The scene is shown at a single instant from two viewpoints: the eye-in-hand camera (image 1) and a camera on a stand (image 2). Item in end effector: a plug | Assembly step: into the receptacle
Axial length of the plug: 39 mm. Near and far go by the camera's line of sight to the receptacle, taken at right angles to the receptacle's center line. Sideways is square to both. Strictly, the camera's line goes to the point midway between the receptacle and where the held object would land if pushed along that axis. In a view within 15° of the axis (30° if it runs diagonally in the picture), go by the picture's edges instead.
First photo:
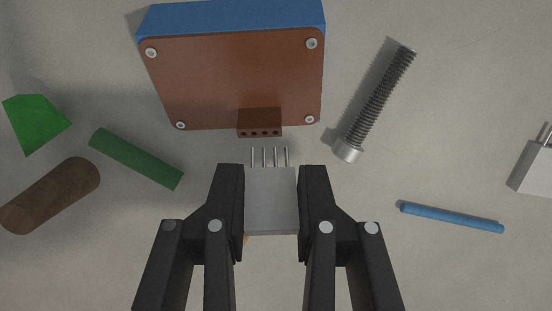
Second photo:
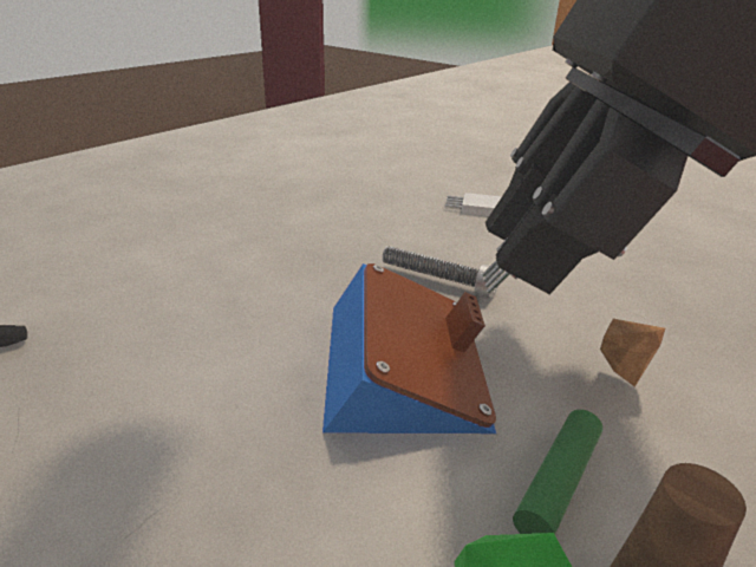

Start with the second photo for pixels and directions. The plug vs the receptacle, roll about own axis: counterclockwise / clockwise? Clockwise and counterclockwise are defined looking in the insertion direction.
Clockwise
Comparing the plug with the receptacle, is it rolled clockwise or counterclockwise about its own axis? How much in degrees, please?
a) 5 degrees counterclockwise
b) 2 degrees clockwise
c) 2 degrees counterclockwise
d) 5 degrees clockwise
d
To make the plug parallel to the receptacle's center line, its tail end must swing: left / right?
Left
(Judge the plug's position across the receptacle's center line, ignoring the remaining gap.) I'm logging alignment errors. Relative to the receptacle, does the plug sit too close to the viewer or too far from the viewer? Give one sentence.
It sits too far from the viewer.
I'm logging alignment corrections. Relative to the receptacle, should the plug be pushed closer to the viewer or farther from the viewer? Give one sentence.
It should be pushed closer to the viewer.
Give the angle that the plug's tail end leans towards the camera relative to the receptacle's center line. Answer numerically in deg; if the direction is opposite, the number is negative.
-6
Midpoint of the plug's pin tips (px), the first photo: (269, 148)
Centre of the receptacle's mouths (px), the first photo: (259, 133)
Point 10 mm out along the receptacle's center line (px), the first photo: (258, 149)
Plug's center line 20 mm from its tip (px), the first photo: (270, 188)
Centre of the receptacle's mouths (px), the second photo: (475, 307)
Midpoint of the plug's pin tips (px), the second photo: (485, 283)
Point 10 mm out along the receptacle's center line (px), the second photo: (488, 289)
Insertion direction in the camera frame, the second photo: [-0.48, 0.76, 0.44]
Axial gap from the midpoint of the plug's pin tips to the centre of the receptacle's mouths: 9.6 mm
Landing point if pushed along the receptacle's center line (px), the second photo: (472, 301)
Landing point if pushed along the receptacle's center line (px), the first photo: (269, 133)
